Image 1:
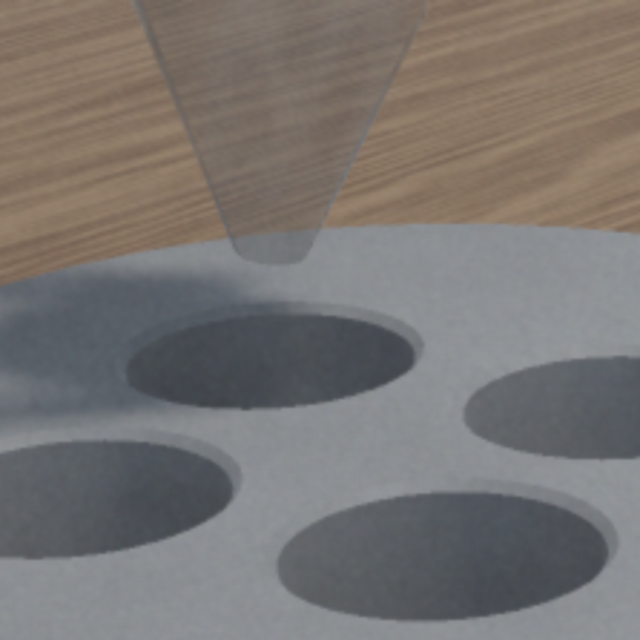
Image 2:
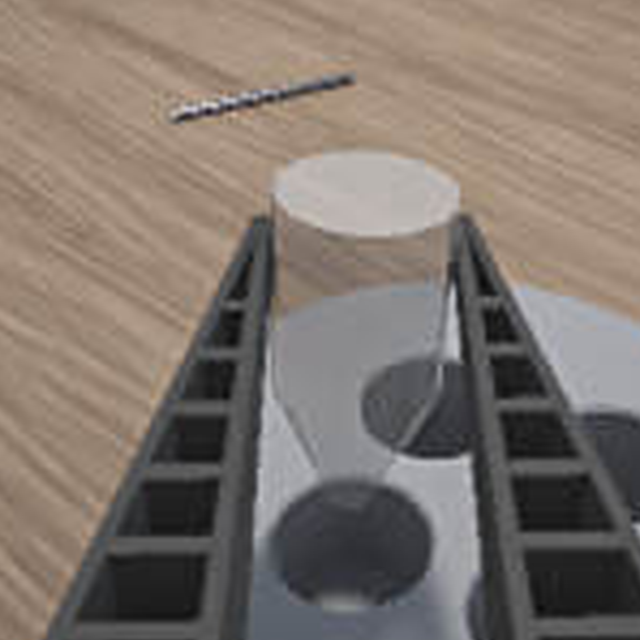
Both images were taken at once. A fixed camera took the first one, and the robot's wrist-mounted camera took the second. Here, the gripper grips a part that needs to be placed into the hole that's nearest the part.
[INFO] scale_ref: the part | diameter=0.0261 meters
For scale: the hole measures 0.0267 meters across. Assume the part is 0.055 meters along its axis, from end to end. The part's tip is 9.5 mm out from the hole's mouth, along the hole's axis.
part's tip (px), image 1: [270, 251]
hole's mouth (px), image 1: [270, 353]
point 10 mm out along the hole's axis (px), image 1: [258, 246]
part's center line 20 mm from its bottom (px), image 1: [276, 30]
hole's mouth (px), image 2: [351, 538]
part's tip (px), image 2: [348, 495]
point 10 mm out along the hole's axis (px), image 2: [350, 497]
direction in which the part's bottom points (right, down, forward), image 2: [-0.05, 0.88, 0.47]
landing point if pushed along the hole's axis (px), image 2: [349, 533]
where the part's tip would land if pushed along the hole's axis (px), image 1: [281, 351]

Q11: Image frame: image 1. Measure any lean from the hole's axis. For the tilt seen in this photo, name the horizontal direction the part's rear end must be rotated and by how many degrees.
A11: Left, 7°

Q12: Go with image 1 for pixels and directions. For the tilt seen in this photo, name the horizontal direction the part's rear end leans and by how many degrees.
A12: Right, 7°

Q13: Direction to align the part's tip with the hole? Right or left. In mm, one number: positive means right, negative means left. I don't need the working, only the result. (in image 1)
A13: -1

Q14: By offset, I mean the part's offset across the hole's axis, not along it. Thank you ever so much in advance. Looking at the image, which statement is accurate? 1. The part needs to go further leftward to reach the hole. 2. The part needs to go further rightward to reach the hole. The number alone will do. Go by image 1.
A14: 1

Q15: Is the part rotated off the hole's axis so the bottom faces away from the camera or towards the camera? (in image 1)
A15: away

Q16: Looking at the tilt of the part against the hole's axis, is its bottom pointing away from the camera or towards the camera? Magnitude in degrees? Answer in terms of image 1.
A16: away, 4°

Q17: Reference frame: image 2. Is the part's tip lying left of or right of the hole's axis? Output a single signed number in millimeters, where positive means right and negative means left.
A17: 0

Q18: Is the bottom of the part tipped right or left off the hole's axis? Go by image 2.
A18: left

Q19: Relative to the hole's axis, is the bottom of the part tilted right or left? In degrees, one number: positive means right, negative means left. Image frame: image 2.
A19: -4

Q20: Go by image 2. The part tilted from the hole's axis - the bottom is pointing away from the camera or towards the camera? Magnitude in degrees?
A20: towards, 8°
